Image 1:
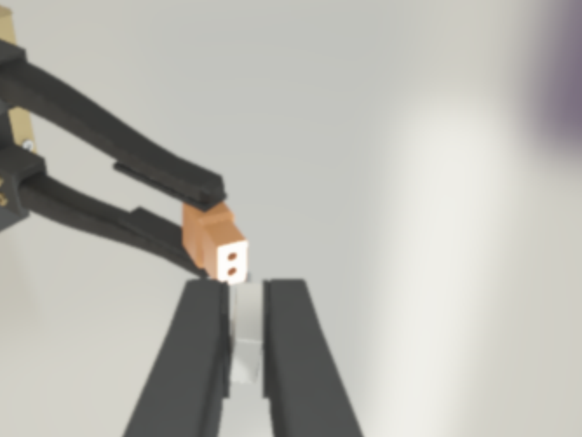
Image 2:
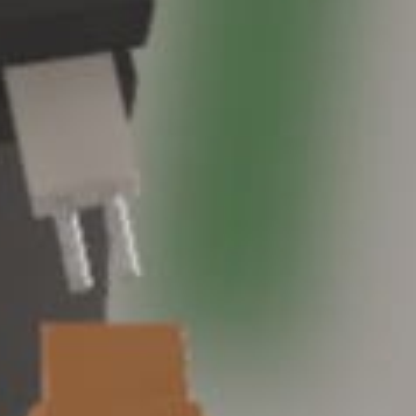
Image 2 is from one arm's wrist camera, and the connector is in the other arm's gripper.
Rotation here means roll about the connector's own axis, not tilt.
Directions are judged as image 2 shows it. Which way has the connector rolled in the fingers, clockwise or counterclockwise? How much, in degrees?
counterclockwise, 8°
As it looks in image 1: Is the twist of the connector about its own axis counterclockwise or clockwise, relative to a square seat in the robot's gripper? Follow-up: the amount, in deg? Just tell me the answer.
clockwise, 8°
